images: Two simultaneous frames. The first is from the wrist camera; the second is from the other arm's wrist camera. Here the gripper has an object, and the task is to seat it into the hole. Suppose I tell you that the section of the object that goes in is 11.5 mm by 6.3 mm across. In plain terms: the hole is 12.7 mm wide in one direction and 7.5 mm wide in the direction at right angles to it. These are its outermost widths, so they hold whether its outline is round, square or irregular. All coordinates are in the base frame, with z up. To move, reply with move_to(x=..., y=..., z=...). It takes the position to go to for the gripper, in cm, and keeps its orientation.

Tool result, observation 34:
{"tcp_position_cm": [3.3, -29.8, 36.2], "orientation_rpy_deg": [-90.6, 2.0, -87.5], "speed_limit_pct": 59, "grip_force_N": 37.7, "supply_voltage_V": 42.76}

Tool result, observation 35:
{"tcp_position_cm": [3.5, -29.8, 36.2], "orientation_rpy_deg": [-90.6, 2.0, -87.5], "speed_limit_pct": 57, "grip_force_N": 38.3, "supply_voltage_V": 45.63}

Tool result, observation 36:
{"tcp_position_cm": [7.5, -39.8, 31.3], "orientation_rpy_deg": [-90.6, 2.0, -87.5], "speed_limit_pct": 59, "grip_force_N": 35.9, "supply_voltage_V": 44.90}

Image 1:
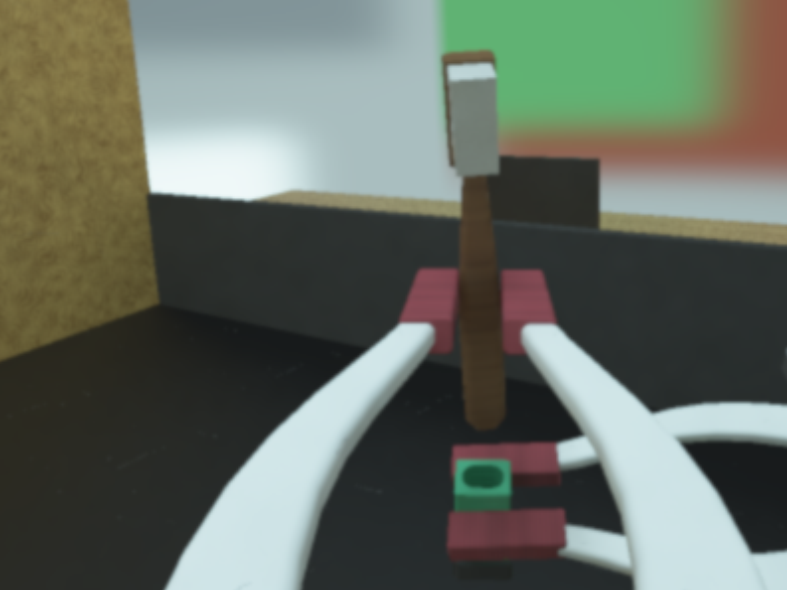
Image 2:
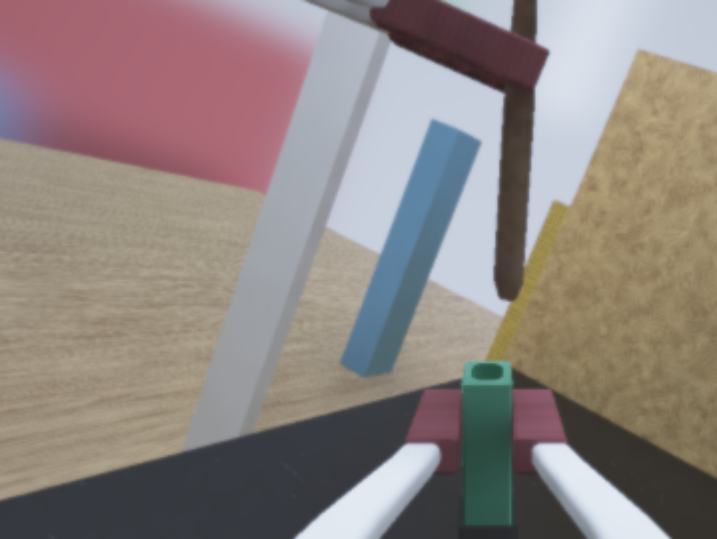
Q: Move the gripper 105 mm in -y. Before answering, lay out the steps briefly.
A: Now at [7.5, -39.8, 31.3]
Move by [0.0, -10.5, 0.0]
x: 7.5 + 0.0 = 7.5
y: -39.8 - 10.5 = -50.3
z: 31.3 + 0.0 = 31.3
=> move_to(x=7.5, y=-50.3, z=31.3)

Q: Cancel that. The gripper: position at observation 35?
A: [3.5, -29.8, 36.2]
